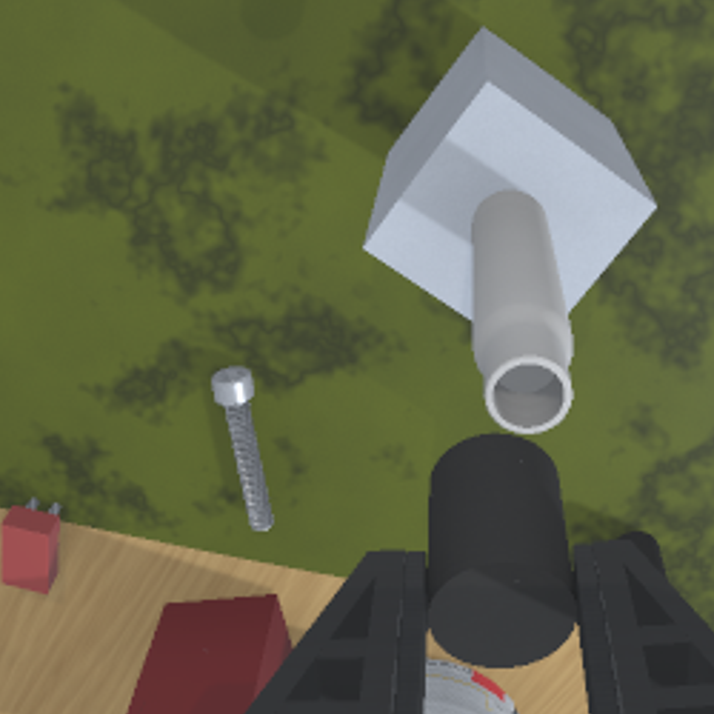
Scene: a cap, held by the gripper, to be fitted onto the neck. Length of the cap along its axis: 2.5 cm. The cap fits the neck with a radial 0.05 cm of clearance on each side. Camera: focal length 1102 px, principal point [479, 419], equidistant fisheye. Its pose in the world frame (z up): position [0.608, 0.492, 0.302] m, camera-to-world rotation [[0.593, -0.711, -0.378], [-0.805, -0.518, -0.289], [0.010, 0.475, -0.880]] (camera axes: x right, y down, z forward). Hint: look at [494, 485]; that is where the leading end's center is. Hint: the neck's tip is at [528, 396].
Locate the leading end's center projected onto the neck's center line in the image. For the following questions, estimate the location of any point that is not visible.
[535, 457]
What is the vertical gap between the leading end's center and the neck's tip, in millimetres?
17.5
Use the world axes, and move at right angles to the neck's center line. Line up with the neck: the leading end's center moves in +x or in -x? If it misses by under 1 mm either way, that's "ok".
+x
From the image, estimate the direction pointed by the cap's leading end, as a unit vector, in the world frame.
[0.07, 0.08, -0.99]
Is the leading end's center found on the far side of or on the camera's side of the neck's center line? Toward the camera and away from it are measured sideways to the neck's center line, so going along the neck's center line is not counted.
Far side
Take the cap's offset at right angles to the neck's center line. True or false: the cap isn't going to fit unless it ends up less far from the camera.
True
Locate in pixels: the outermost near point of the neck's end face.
[526, 356]
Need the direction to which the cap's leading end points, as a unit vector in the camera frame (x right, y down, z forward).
[-0.03, -0.57, 0.82]
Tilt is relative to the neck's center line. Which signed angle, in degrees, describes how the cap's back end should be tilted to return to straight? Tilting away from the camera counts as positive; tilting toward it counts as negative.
-6°
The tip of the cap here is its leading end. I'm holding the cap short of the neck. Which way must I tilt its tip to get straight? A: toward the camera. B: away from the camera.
B
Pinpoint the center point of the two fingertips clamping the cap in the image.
[499, 566]
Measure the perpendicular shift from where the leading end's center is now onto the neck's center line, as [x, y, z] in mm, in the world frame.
[6.7, -1.8, 0.0]
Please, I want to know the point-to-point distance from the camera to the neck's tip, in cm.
16.0 cm
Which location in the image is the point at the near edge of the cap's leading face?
[489, 432]
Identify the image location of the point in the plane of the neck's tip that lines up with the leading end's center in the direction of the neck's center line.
[491, 422]
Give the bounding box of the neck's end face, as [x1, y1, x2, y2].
[484, 356, 572, 434]
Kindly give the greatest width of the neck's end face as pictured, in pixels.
88
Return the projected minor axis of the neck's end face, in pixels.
77
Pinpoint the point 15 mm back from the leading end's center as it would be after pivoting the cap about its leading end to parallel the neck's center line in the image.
[496, 549]
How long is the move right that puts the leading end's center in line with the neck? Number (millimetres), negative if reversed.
5.7
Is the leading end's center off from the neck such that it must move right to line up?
Yes
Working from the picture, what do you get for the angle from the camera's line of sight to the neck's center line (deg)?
27
